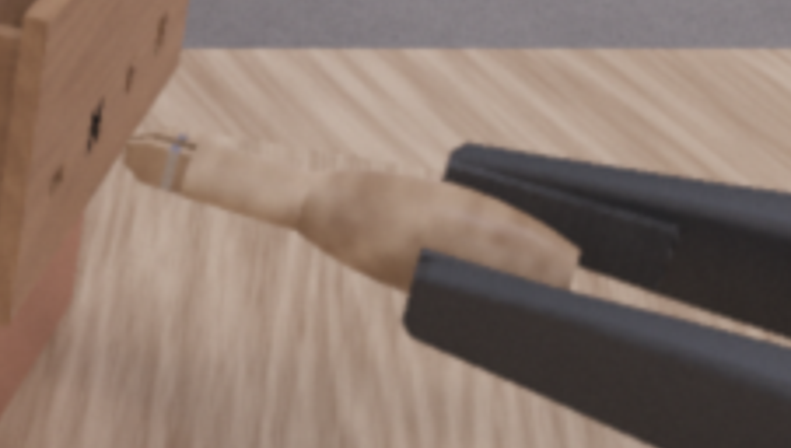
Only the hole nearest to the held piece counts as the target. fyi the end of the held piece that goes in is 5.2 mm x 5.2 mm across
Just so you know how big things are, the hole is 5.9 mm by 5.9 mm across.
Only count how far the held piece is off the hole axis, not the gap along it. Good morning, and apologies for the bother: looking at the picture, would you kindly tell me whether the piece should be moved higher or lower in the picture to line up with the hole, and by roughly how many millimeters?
Higher, by 1.8 mm
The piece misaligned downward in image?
Yes
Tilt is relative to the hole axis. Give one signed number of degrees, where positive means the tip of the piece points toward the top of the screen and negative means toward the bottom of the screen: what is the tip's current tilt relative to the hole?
4.3
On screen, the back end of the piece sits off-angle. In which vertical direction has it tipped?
Down
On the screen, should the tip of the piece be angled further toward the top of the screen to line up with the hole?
No
